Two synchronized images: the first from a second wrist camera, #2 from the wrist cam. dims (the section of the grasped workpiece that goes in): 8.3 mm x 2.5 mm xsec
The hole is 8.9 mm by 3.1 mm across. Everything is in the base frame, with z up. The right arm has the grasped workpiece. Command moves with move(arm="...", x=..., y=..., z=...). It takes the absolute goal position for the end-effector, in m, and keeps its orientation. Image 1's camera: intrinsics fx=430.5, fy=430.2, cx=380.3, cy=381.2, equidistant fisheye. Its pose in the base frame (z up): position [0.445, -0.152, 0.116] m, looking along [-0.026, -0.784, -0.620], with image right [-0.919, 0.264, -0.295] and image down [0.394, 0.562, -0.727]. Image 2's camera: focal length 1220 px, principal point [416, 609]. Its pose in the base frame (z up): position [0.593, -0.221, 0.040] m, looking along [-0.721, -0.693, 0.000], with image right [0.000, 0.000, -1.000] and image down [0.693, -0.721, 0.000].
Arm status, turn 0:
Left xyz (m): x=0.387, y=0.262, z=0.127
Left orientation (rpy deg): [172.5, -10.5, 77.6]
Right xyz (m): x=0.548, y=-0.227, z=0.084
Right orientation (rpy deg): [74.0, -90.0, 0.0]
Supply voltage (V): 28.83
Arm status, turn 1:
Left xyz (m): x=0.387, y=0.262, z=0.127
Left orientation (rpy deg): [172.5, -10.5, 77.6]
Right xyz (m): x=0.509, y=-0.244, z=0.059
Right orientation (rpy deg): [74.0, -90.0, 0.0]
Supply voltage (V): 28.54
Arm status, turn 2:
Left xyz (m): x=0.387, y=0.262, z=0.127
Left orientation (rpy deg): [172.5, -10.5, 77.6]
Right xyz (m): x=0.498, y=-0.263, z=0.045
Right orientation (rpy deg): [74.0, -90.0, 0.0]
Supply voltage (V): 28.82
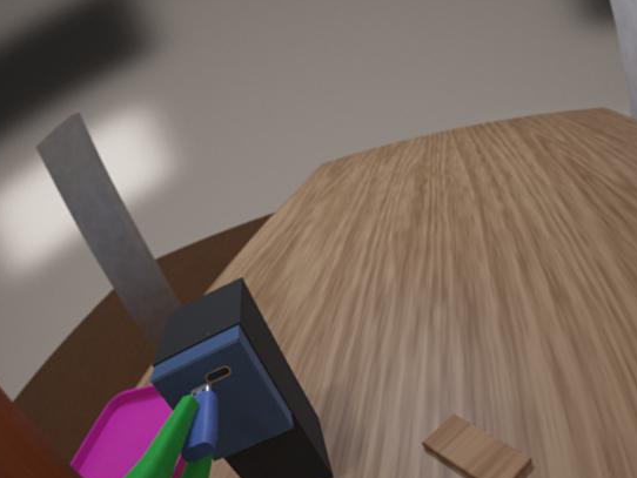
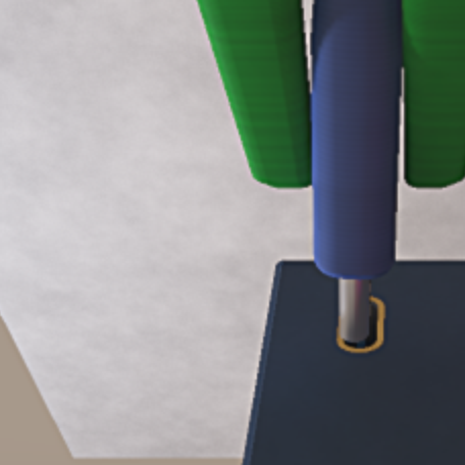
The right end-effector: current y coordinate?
-0.263 m
